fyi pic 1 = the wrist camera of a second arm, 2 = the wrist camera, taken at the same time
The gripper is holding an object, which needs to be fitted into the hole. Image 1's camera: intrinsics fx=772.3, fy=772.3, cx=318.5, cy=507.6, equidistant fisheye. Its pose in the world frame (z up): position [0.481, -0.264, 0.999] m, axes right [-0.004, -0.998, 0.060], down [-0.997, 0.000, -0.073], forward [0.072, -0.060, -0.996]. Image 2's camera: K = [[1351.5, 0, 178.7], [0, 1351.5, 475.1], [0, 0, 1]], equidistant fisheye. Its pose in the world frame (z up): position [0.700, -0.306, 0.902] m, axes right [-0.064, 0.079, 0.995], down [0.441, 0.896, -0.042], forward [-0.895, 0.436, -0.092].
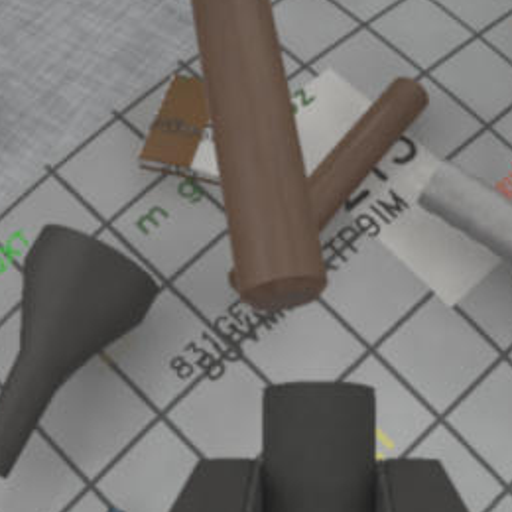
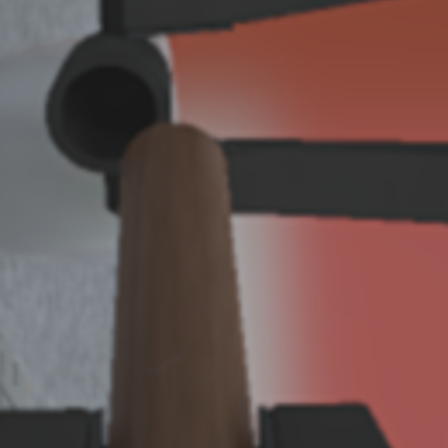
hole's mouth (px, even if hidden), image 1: [319, 390]
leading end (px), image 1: [285, 301]
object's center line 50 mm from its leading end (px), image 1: [237, 37]
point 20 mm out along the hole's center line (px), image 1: [319, 272]
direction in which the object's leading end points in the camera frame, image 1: [0.18, 0.98, 0.00]
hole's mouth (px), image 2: [108, 113]
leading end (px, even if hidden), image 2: [173, 164]
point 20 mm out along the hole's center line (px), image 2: [101, 141]
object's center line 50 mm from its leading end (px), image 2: [178, 354]
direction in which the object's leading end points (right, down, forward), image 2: [-0.01, -0.59, 0.81]
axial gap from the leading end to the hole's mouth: 1.25 cm
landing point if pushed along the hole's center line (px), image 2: [173, 145]
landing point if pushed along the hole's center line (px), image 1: [285, 380]
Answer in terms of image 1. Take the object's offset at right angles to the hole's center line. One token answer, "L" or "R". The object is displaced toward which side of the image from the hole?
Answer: L
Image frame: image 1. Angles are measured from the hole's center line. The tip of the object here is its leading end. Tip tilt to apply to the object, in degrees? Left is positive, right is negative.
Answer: +10°
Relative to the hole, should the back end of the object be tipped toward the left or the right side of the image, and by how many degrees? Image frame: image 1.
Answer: Toward the right side, 10 degrees
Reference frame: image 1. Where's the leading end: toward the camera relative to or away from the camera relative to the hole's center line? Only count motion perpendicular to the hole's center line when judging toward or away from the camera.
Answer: toward
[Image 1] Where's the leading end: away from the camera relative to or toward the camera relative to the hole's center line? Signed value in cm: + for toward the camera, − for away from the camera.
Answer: 0.91
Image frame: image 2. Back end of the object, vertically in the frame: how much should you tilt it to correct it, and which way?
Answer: 10°, up
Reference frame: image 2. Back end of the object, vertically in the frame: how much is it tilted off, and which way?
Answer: 10°, down
